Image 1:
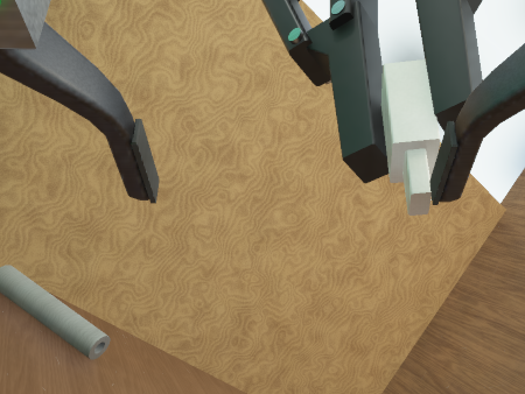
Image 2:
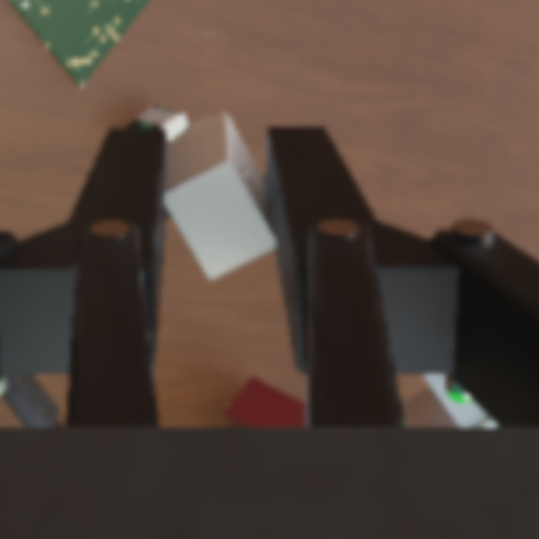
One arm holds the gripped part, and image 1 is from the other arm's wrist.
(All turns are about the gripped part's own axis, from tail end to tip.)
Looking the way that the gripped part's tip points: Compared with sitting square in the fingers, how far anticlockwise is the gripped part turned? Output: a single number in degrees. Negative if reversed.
+28
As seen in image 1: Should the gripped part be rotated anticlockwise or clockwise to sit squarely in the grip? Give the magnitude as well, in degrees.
anticlockwise, 28 degrees
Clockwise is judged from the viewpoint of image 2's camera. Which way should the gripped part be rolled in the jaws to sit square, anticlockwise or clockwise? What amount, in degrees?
clockwise, 28 degrees
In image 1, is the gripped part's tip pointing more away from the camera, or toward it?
toward
